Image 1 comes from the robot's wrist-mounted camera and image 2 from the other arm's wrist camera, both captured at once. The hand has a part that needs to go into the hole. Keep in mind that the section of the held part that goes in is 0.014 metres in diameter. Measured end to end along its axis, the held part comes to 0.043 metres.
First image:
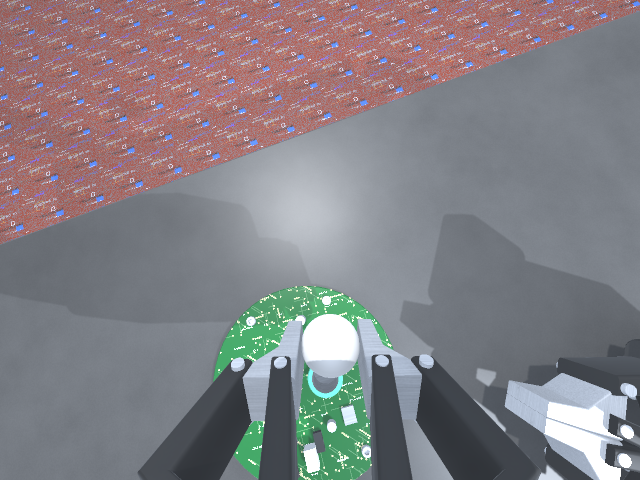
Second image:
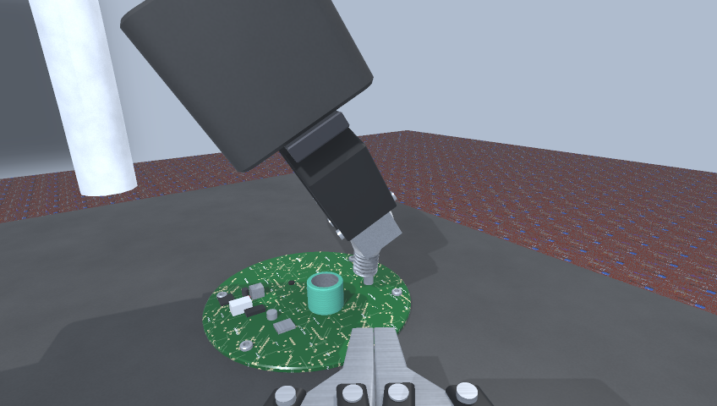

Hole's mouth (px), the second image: (324, 280)
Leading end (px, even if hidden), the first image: (321, 334)
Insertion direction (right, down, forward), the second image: [0.01, 0.95, 0.31]

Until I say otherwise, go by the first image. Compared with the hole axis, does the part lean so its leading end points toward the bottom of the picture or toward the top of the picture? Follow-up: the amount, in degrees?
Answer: Down, 2°

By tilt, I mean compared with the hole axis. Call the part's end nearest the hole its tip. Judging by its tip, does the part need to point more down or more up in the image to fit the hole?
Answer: up
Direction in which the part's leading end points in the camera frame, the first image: [-0.13, 0.23, 0.96]

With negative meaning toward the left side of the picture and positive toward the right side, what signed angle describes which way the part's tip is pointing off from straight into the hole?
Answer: -9°
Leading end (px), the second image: (365, 270)
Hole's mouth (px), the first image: (325, 378)
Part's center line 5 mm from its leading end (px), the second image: (365, 262)
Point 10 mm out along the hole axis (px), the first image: (324, 385)
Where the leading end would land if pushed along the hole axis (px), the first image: (321, 334)
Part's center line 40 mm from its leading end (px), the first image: (334, 349)
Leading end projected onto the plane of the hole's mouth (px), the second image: (365, 272)

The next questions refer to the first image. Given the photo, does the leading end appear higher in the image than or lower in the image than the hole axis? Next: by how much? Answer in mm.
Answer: Higher, 23.0 mm
